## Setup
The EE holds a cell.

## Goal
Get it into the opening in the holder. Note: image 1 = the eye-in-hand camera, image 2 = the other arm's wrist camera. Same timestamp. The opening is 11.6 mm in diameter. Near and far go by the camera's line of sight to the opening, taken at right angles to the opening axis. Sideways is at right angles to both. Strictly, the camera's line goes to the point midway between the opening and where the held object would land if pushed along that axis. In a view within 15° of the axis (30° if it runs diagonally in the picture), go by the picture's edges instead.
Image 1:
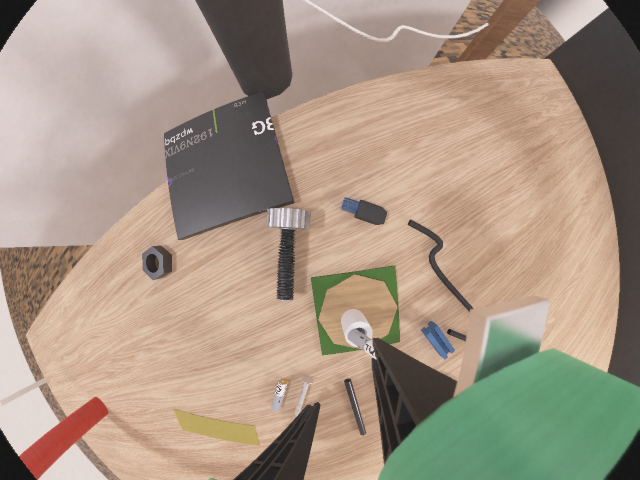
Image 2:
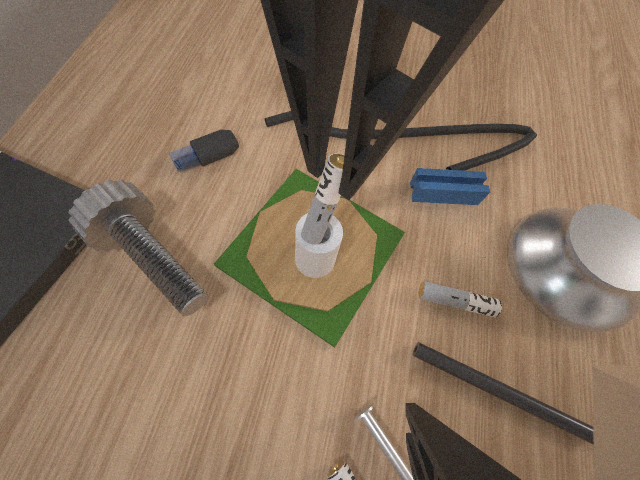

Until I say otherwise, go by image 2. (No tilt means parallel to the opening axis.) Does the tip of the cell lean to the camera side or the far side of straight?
It leans to the camera side, by 18°.
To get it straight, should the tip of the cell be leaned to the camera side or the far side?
Lean it 18° to the far side.
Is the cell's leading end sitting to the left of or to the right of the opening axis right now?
left
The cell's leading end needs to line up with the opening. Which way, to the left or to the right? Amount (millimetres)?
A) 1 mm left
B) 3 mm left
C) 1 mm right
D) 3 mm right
D
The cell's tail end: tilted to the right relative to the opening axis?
yes
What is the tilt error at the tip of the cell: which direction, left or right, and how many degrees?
Left, 10°
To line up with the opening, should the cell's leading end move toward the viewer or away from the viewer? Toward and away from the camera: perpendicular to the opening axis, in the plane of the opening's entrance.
away
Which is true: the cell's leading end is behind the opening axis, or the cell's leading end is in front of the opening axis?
in front
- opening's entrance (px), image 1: (359, 334)
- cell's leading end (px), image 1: (352, 335)
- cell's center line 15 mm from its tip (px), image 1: (362, 341)
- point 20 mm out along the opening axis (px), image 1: (363, 344)
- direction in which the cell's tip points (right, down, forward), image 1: [-0.36, 0.02, 0.93]
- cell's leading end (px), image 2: (311, 236)
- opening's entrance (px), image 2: (319, 231)
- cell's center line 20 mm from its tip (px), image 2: (323, 206)
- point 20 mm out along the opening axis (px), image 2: (322, 210)
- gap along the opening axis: 2 mm
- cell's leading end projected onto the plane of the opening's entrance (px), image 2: (311, 238)
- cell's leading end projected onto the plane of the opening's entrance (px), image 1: (352, 334)
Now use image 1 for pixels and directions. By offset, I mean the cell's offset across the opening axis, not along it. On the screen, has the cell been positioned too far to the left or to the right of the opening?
It has been positioned too far to the left.
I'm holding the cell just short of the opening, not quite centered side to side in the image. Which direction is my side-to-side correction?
Rightward.
